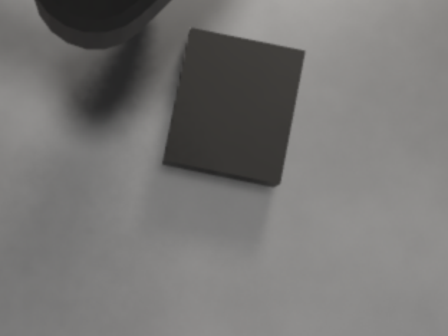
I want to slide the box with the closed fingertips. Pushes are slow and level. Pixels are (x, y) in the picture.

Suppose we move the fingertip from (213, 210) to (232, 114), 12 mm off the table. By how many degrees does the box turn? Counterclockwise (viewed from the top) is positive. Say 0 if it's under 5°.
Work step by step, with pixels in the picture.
In the picture, it goes mostly up.
The center of mass is at (232, 108).
The push's line passes through the center of mass.
Pushing up, through the center of mass, slides it with almost no turn.
Answer: 0
